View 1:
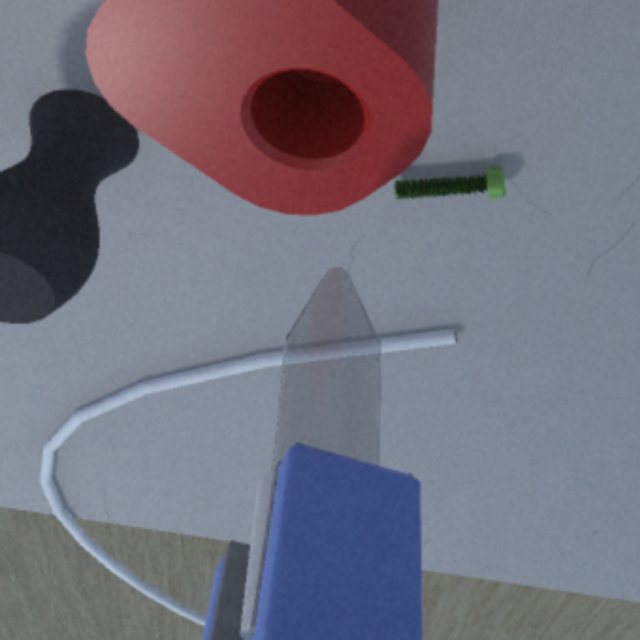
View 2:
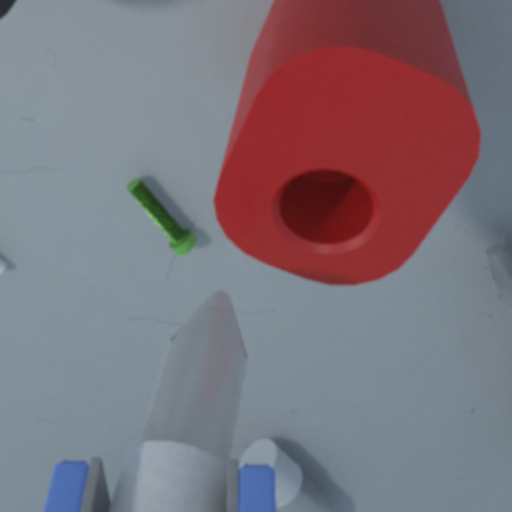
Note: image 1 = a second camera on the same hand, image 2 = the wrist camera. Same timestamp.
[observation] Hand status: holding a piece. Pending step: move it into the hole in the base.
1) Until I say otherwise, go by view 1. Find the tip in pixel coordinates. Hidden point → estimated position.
[337, 273]
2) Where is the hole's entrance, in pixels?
[306, 121]
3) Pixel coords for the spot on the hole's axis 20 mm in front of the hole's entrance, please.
[275, 246]
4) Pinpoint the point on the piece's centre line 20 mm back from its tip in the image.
[328, 428]
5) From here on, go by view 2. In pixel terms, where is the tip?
[221, 296]
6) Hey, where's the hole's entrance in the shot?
[325, 212]
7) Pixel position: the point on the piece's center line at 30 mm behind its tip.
[172, 499]
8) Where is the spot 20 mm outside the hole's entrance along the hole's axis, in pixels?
[321, 313]
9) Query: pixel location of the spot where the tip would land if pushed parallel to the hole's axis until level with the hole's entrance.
[229, 258]
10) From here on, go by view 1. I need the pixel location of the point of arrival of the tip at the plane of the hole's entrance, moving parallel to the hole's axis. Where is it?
[344, 225]
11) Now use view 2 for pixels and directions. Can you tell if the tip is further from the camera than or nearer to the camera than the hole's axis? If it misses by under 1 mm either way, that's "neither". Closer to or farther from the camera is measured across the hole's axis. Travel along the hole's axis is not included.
further
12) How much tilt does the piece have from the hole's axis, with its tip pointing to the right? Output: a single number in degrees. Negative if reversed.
2.0
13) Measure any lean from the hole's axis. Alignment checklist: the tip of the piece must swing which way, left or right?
left
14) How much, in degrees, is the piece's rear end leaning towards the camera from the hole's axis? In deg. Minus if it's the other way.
-5.7
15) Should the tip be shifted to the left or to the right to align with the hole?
right
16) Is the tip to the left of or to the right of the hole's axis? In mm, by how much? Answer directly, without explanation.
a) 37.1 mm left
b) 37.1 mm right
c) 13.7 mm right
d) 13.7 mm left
d
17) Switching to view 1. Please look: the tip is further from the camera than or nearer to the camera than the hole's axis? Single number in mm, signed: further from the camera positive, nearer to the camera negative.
16.6
